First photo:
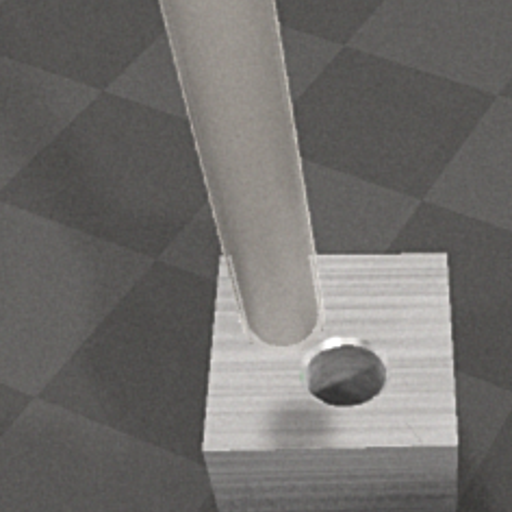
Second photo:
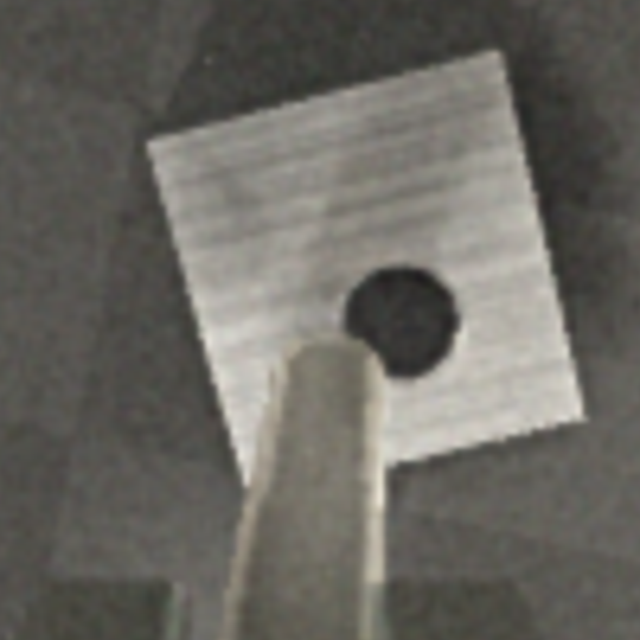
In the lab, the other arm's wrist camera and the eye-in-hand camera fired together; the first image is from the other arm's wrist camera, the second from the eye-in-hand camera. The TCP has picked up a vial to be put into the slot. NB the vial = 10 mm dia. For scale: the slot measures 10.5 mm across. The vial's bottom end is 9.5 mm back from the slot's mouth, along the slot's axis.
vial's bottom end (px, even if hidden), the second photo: (327, 383)

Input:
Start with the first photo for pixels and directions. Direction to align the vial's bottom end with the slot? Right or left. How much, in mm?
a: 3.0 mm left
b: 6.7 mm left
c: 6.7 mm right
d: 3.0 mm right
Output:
c

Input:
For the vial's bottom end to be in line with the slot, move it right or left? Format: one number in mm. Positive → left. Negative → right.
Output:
-6.7

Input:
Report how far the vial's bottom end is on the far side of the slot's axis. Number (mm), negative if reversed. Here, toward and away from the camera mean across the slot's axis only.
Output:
-0.2
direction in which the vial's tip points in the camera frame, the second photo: [0.04, -0.38, 0.92]
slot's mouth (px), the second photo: (400, 325)
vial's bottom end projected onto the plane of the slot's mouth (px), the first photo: (292, 377)
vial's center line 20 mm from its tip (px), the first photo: (258, 200)
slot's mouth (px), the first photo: (345, 371)
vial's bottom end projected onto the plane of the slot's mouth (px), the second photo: (329, 353)
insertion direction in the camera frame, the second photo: [0.02, -0.34, 0.94]

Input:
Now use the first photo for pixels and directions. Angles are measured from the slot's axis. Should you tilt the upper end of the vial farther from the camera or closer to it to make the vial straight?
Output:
farther
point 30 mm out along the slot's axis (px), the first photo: (327, 184)

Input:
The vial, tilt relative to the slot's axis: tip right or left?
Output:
right

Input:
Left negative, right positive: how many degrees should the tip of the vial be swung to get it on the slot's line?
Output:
-2.0°
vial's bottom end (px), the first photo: (284, 326)
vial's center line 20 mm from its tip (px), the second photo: (318, 470)

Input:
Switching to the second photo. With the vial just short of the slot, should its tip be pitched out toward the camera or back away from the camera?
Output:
Back away from the camera

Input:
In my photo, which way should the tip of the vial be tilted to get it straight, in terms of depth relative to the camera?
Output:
Away from the camera

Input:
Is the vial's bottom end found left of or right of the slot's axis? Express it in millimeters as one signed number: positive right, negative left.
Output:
-6.2
